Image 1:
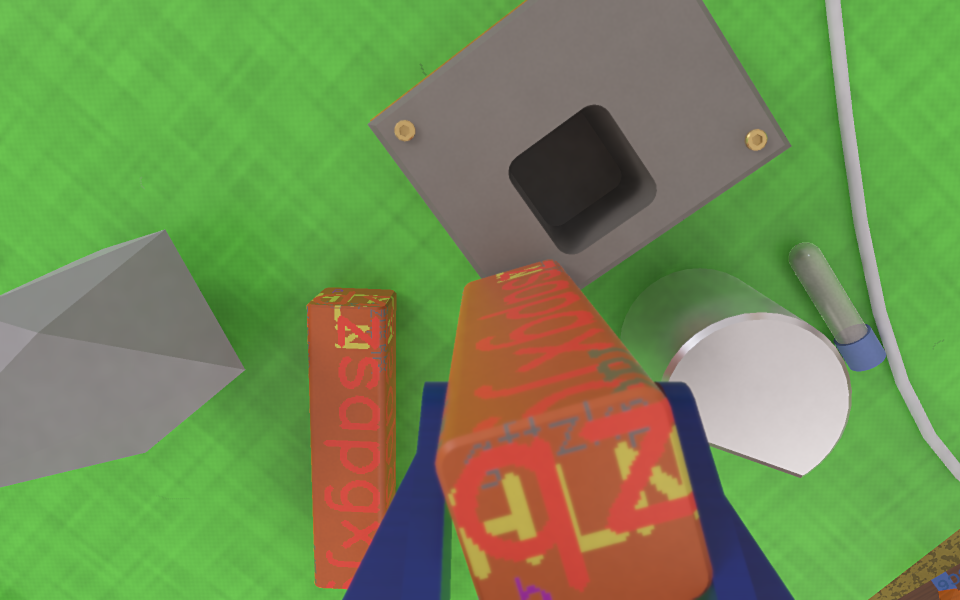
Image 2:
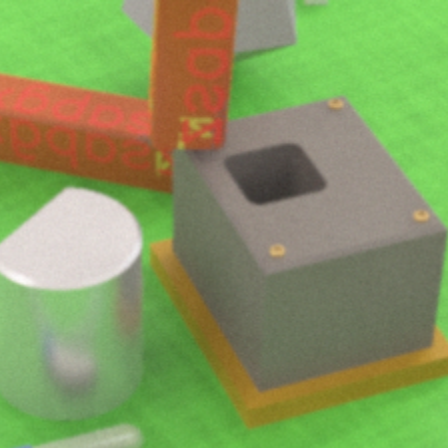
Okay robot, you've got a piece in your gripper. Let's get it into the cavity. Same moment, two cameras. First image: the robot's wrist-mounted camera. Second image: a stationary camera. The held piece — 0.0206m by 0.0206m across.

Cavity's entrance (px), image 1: [582, 181]
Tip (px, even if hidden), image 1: [522, 318]
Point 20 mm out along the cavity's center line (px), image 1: [595, 190]
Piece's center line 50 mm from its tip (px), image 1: [544, 399]
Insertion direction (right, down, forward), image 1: [0.03, -0.24, 0.97]
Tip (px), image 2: [186, 126]
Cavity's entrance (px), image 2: [274, 173]
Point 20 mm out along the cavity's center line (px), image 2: [278, 111]
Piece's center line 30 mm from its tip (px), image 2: [193, 36]
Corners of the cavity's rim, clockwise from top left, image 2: [218, 158], [296, 140], [331, 188], [251, 207]
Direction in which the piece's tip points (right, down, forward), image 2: [-0.06, 0.67, 0.74]
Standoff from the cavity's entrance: 2.0 mm
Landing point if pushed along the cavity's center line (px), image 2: [186, 132]
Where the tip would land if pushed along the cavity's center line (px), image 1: [522, 315]

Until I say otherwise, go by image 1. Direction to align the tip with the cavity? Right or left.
Right

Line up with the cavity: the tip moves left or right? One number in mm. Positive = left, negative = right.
-11.5

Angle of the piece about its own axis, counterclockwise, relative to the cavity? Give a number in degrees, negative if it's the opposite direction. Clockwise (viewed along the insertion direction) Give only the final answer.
-19

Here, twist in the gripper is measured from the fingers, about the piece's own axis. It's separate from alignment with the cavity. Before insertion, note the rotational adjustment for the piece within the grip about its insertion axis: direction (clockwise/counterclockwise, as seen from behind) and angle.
Clockwise, 16°

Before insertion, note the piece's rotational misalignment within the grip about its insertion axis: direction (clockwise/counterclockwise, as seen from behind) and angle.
Counterclockwise, 16°

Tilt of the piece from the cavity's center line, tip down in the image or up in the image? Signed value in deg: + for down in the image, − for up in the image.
3

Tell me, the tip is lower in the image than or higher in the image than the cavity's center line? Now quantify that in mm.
Lower, 27.5 mm

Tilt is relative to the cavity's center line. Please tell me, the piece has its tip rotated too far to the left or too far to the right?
Too far to the left.

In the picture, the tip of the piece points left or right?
left
